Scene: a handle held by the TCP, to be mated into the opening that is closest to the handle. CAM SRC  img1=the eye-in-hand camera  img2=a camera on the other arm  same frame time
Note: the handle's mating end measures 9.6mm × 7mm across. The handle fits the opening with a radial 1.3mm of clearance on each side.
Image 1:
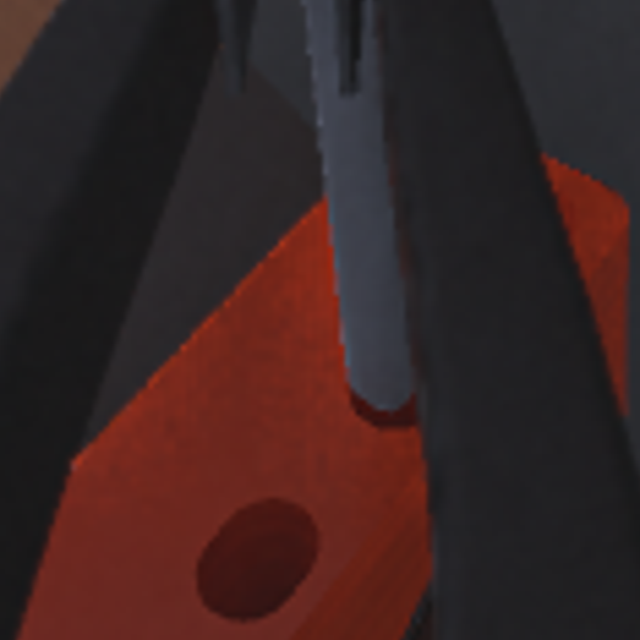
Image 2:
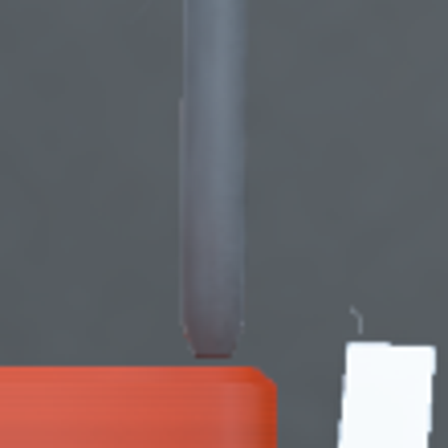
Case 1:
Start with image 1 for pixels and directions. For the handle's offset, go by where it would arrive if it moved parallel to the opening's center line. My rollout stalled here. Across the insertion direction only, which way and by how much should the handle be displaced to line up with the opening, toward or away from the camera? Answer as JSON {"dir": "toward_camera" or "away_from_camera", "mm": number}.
{"dir": "away_from_camera", "mm": 4.4}
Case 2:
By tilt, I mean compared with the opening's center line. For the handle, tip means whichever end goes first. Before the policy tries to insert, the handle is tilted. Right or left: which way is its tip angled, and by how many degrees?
Right, 2 degrees
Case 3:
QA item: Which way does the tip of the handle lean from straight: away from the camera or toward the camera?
The tip leans 2° away from the camera.
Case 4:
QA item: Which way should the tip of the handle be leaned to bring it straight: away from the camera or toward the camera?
The tip should be leaned 2° toward the camera.
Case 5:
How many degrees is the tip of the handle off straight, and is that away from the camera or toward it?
2°, away from the camera
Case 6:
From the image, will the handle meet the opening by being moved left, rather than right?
No
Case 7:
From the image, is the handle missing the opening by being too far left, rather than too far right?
Yes
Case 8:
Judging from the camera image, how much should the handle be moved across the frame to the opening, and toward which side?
1.1 mm toward the right
